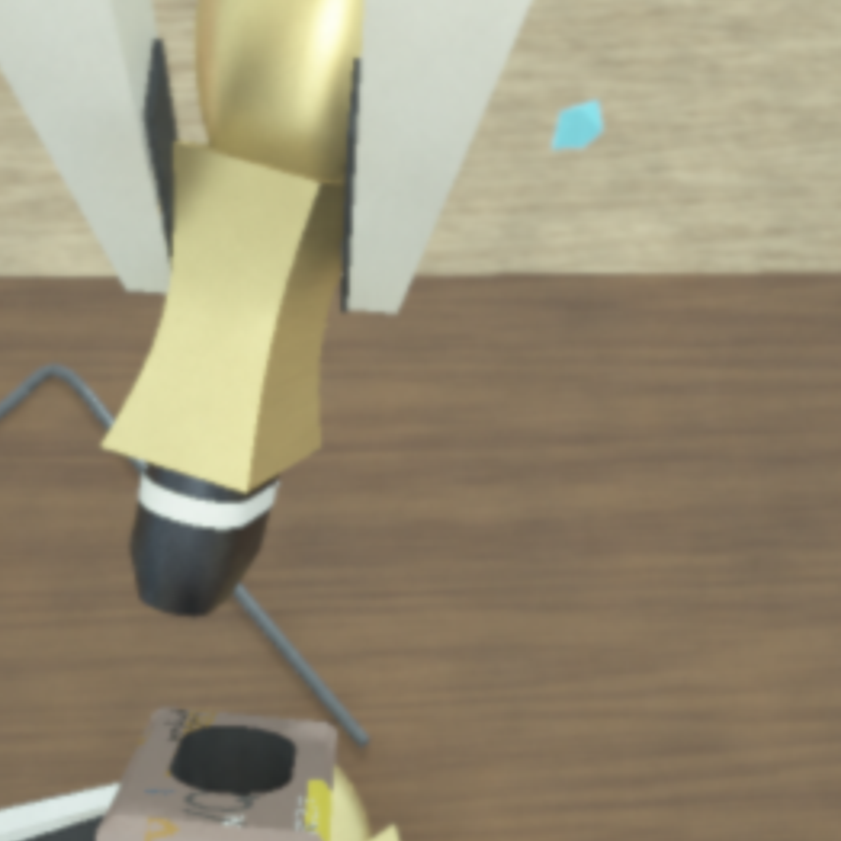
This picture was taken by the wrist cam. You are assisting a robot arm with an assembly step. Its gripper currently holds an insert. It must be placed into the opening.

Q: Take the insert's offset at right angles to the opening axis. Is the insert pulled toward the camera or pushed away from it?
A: pushed
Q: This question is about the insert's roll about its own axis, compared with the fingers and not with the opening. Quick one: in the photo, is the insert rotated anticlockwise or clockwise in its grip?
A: It's rotated clockwise in its grip.
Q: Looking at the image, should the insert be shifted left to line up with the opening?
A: No
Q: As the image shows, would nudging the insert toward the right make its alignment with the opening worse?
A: No
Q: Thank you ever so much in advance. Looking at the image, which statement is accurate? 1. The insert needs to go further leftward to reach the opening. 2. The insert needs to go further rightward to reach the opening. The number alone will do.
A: 2
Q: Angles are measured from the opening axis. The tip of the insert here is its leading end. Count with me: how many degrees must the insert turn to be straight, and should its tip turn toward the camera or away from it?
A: 6.6 degrees, toward the camera.
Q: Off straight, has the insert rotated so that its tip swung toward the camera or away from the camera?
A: Away from the camera
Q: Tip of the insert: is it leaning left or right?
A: Left.
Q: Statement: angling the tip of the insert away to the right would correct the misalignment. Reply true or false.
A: true
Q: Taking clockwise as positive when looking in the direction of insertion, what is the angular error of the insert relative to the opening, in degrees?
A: 13.2°
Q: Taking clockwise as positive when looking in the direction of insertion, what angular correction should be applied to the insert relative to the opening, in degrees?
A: -13.2°
